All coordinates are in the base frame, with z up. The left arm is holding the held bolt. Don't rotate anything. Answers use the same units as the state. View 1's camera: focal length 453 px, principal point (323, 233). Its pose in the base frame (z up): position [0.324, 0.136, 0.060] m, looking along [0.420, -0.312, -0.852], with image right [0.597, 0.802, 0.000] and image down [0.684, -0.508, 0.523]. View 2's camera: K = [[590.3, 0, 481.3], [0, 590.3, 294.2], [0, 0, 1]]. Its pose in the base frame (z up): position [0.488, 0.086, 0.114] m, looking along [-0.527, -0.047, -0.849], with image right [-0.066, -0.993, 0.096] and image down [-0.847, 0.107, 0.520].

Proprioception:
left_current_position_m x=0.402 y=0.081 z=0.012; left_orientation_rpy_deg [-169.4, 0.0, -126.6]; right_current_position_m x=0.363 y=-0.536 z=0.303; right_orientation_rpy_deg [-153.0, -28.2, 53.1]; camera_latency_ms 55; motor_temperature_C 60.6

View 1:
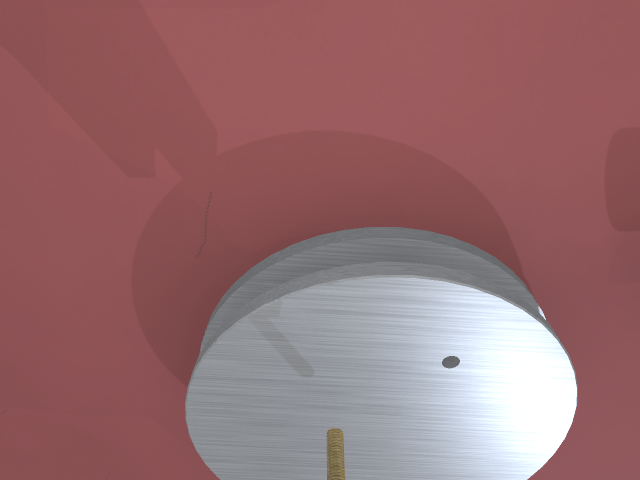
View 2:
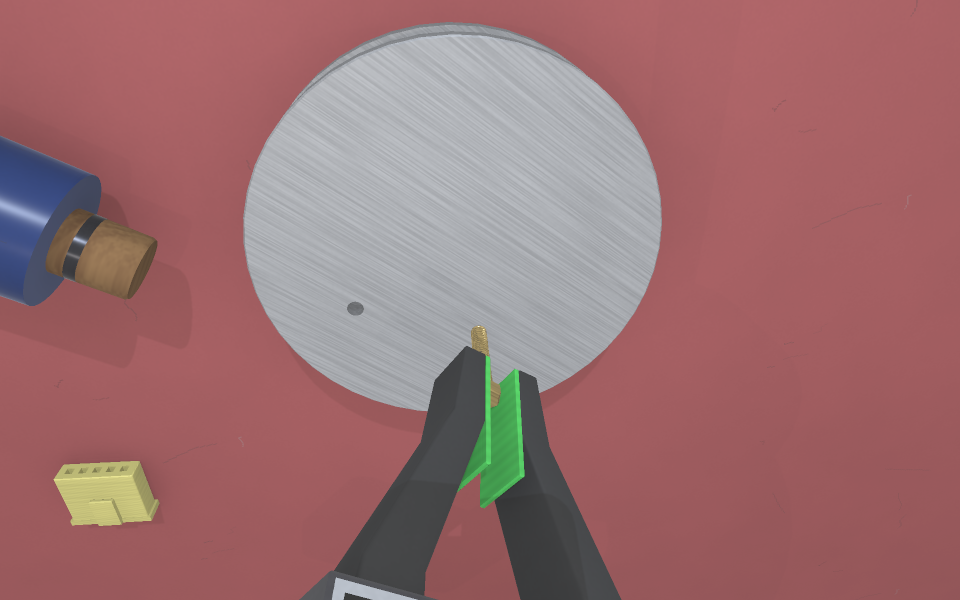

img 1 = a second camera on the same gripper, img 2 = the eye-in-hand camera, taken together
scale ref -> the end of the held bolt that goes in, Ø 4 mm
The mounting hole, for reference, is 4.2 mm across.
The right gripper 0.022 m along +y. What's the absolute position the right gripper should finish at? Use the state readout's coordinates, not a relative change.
x=0.363 y=-0.514 z=0.303
